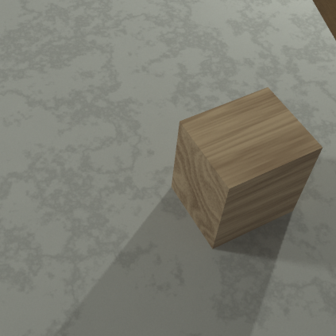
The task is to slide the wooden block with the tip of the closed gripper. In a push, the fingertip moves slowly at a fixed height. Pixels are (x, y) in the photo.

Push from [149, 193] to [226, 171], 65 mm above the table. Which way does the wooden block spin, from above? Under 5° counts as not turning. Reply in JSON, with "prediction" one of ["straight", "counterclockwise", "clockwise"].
{"prediction": "counterclockwise"}
